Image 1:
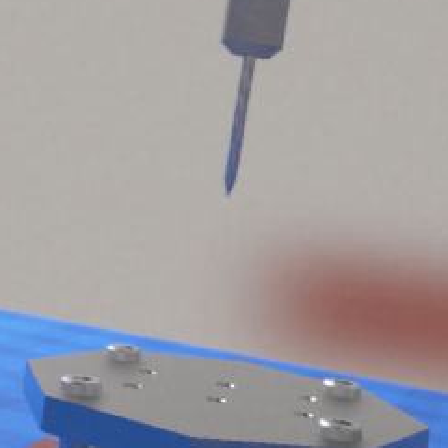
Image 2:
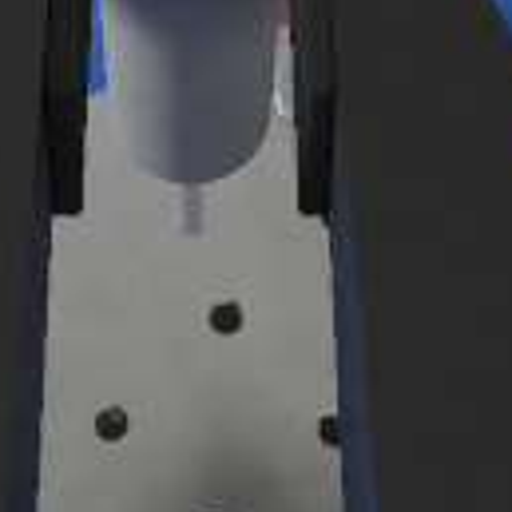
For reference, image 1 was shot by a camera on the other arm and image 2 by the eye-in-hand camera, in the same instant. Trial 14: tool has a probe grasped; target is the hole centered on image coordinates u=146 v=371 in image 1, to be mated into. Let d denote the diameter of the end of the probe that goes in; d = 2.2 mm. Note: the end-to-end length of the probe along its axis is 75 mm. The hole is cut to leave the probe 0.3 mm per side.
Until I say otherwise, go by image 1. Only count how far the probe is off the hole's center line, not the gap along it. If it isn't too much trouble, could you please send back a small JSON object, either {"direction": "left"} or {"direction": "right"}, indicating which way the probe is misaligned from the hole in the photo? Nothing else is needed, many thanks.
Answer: {"direction": "right"}
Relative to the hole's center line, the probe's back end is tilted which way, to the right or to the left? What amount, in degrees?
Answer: 2.2° right
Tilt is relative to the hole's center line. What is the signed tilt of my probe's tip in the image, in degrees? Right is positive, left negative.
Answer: -2.2°
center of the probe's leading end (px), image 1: (227, 196)
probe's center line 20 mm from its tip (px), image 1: (245, 84)
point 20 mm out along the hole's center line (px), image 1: (159, 260)
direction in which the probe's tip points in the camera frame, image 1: [-0.15, 0.99, 0.02]
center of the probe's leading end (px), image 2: (190, 236)
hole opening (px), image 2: (111, 422)
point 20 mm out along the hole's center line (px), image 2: (94, 365)
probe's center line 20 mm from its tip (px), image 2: (190, 145)
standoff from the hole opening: 32.9 mm
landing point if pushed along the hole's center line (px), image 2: (204, 347)
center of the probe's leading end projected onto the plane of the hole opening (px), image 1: (205, 382)
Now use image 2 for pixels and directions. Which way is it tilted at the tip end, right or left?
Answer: left
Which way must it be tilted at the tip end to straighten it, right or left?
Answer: right
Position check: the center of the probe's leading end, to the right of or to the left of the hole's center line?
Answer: right
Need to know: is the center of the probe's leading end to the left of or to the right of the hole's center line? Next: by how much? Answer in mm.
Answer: 8.3 mm right
